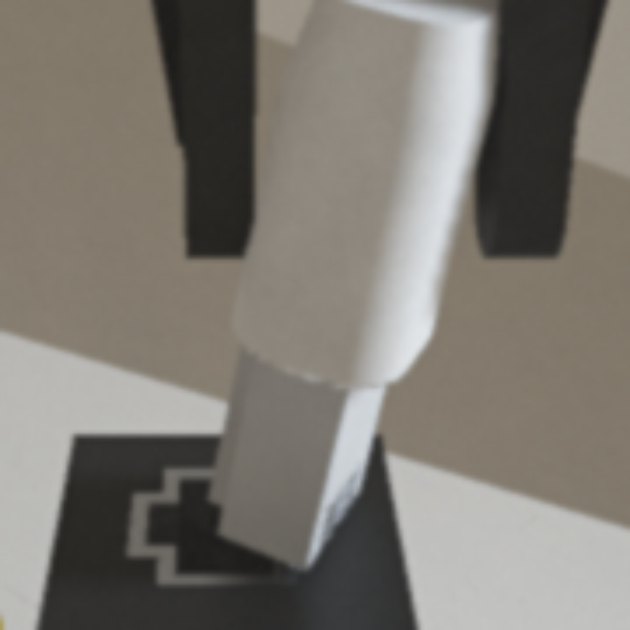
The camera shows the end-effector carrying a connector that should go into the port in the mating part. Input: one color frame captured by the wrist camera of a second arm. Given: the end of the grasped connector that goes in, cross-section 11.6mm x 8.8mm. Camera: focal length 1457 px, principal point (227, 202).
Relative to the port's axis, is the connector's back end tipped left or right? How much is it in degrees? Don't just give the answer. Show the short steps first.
Tip at (290, 514)
30 mm back along its center line: (380, 128)
If it were straight, that would be at (297, 118)
The difference has a component of 82.8 px right
At about 15.56 px/mm, that's 82.8 / 15.56 = 5.3 mm
Its back end leans asin(5.3 / 30) = 10° that way, so its tip points left
Answer: Right, 10°

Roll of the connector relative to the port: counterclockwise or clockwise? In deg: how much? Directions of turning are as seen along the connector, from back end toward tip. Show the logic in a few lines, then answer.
Across its tip, its midline runs from (234, 492) to (347, 536)
Matched to the port, that would run from (230, 505) to (350, 523)
So it's rolled about 23° clockwise
Answer: Clockwise, 23°

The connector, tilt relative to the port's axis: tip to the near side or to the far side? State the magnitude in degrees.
Far side, 1°

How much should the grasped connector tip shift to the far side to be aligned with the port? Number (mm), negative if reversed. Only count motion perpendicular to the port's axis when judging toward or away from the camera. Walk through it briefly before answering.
Tip at (290, 514), port at (227, 524)
Gap along the axis ≈ 0.9 mm
Pushed straight in, it lands at (290, 525)
Its miss has a component of 0.2 px to the near side
Scale that way ≈ 7.92 px/mm
Offset = 0.2 / 7.92 = 0.0 mm
Answer: 0.0
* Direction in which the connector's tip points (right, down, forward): [-0.18, 0.91, 0.38]
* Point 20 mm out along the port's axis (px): (227, 272)
